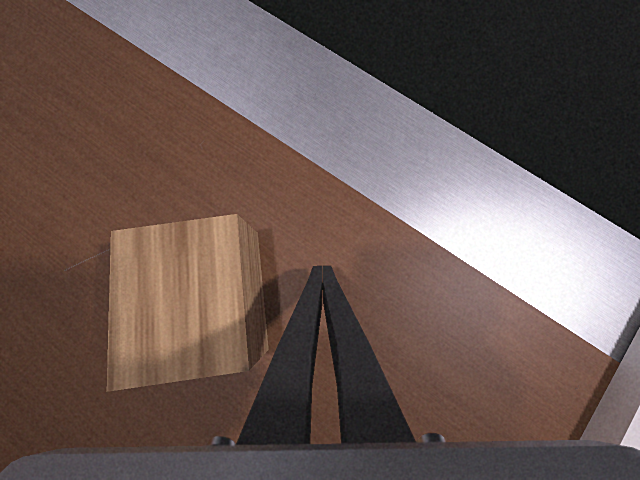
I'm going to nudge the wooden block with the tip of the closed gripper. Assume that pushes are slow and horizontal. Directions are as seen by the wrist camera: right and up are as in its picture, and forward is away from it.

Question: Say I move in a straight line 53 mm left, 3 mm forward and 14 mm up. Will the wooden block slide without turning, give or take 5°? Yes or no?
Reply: No

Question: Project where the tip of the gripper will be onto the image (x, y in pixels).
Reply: [232, 251]
